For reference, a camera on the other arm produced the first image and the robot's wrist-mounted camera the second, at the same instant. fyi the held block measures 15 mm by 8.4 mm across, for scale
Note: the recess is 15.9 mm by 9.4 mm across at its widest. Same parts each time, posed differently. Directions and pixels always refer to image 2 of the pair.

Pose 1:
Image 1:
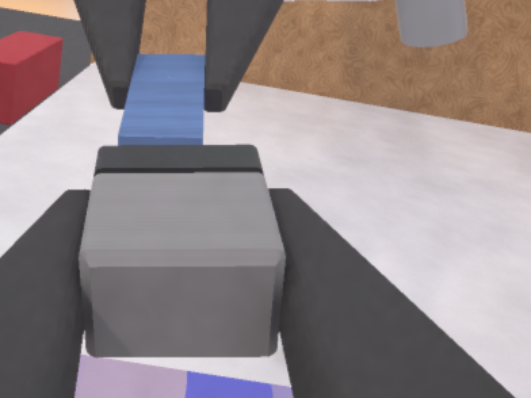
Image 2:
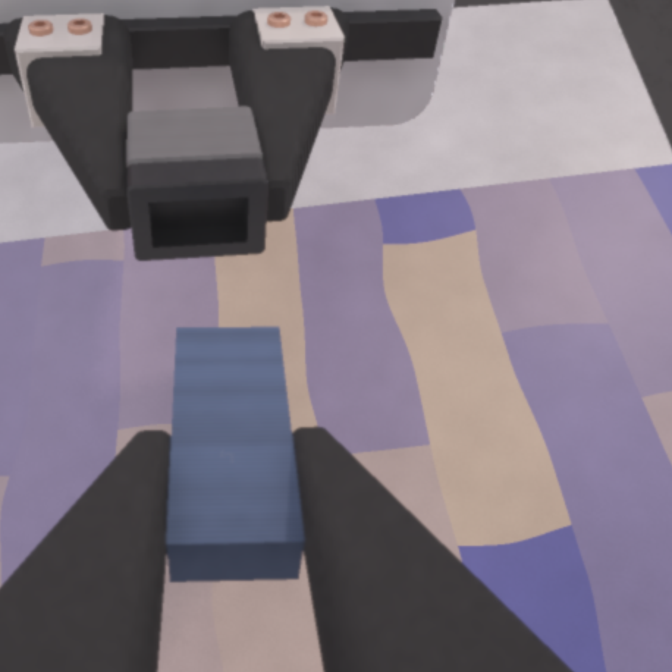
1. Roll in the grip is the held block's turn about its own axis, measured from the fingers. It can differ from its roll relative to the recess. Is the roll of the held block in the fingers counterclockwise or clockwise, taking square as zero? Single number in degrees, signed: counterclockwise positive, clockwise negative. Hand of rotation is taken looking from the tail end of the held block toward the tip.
-1
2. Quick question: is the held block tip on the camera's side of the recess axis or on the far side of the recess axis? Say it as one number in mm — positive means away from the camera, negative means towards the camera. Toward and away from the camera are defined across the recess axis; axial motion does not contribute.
7.1
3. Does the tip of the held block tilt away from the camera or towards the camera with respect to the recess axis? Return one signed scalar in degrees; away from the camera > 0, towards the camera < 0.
4

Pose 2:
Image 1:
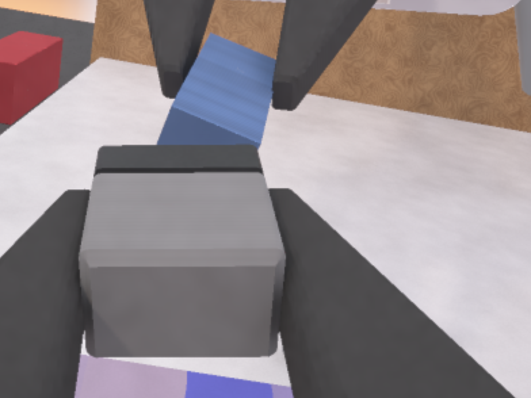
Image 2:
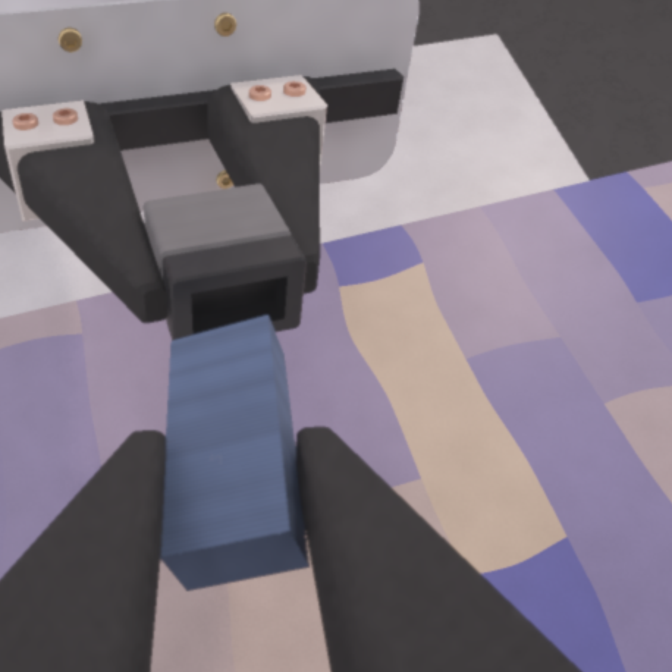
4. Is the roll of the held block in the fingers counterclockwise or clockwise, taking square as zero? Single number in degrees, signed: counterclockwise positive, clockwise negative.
19
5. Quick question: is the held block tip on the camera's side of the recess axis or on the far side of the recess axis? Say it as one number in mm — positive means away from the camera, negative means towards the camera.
-2.9
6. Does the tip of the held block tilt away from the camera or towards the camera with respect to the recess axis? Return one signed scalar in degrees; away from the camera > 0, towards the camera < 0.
4

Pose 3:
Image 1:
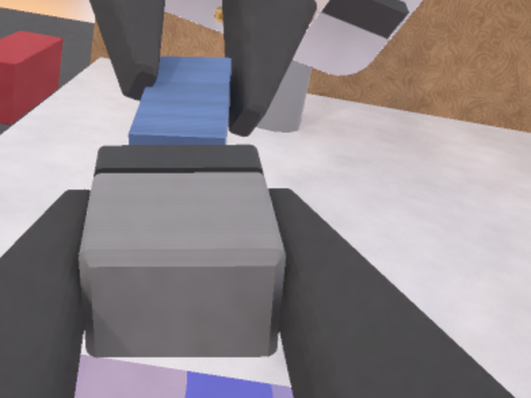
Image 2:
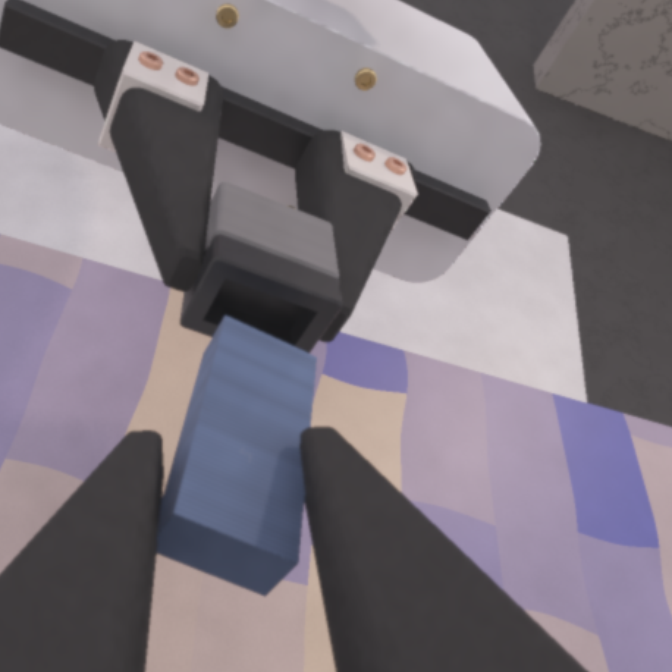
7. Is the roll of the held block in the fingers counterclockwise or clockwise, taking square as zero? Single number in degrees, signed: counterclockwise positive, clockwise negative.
-24
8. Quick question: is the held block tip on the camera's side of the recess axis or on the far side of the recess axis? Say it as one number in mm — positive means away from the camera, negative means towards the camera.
0.1
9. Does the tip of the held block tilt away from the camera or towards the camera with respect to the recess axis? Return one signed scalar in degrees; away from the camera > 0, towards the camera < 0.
2

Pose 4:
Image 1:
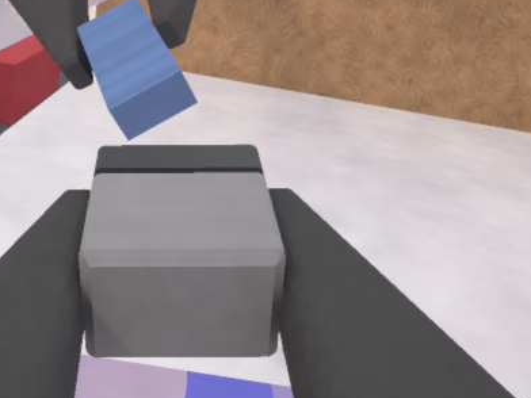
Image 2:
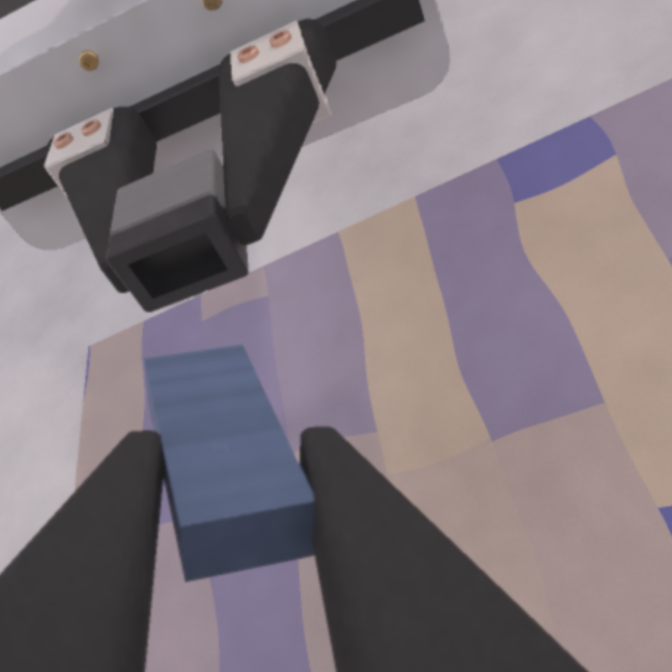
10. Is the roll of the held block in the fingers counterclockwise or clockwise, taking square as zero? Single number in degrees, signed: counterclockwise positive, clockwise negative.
1
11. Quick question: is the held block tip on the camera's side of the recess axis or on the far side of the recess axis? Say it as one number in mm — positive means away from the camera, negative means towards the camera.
-1.6
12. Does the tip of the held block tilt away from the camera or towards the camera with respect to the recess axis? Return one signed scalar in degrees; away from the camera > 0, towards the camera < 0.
15
